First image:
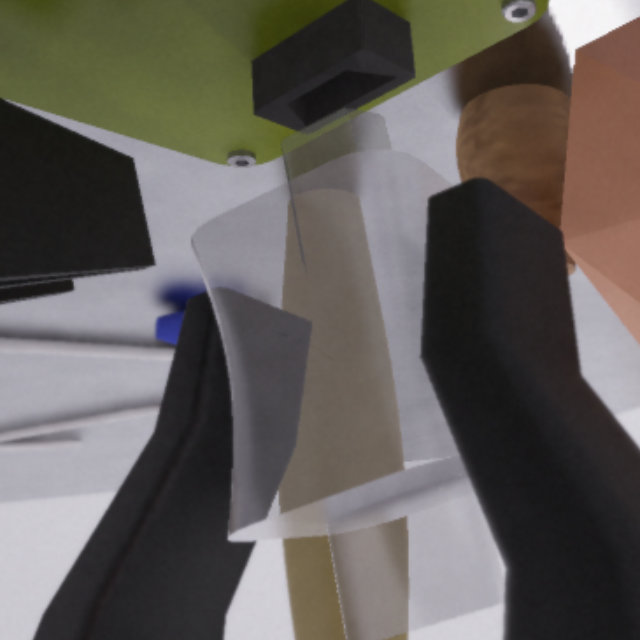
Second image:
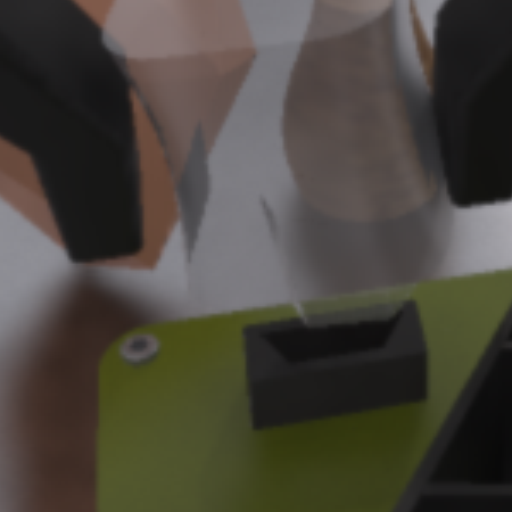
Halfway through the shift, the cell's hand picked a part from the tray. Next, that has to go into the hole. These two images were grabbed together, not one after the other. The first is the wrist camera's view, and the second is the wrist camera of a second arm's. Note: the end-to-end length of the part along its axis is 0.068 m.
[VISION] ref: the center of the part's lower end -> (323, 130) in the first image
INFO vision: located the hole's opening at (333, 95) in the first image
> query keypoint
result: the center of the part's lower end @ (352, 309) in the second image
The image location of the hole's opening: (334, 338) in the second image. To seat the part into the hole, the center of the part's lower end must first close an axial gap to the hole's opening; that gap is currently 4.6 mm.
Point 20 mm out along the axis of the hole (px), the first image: (342, 225)
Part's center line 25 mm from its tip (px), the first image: (356, 286)
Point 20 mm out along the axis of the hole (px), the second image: (328, 219)
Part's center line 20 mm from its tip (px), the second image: (320, 192)
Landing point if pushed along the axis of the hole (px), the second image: (353, 335)
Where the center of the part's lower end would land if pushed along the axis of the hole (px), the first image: (321, 102)
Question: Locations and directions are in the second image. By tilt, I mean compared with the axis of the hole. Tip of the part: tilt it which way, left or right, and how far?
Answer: 9.3° to the left
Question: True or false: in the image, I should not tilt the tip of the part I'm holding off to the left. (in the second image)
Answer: False
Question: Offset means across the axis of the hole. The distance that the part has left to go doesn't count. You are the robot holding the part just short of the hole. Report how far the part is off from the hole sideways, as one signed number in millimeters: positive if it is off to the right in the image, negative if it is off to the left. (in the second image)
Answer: +2.5 mm
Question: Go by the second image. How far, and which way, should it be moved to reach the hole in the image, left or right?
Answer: 2.5 mm left
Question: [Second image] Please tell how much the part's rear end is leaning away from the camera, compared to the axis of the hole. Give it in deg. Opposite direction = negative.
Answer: -0.7
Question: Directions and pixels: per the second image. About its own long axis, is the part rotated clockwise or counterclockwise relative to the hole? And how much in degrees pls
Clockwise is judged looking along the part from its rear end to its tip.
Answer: Clockwise, 13.9°
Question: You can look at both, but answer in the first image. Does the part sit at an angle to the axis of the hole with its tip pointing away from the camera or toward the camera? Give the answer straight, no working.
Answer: Away
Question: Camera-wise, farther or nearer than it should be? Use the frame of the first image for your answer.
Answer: Farther
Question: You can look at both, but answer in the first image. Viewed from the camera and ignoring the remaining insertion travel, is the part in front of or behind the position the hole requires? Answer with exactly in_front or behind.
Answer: behind
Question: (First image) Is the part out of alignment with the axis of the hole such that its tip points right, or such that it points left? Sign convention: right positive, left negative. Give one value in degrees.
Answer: -6.5
